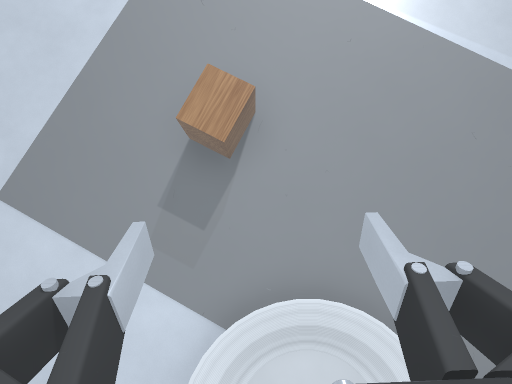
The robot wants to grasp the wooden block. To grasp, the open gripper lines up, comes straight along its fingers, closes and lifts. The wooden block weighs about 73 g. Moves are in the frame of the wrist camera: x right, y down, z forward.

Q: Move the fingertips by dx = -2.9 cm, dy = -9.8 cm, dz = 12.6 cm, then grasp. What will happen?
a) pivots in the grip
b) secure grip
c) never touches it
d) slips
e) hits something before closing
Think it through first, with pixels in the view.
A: Open fingertips: (166, 103) and (277, 98)
Their height above the table: 3.6 cm
Way in: clear.
The fingers overlap it by 2.8 cm from their tips.
Width at the pads: 6.3 cm
Once gripped, the pads press on it head-on.
Weight: about 73 g
Center of mass: (219, 114)
The pads can hold that.
Answer: b
